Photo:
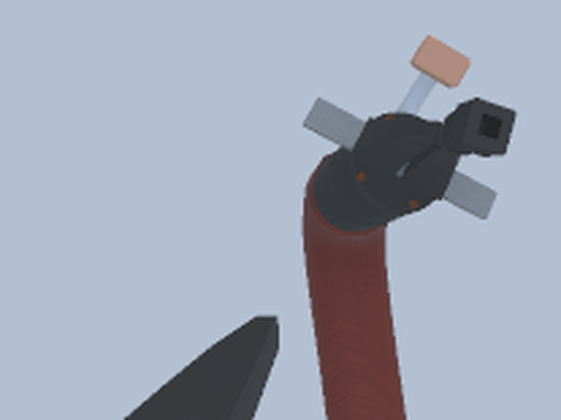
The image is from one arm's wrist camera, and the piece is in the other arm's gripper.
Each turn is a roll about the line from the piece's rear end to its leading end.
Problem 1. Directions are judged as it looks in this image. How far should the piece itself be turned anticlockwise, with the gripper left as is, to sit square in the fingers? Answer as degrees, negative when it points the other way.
-10.7

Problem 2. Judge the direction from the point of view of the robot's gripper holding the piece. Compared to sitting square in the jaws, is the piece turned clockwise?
yes

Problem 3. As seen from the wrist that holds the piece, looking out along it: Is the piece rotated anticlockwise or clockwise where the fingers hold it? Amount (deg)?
clockwise, 10.7°

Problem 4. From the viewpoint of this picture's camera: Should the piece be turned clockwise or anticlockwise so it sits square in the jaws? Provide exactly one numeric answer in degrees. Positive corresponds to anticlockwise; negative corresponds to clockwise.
-10.7
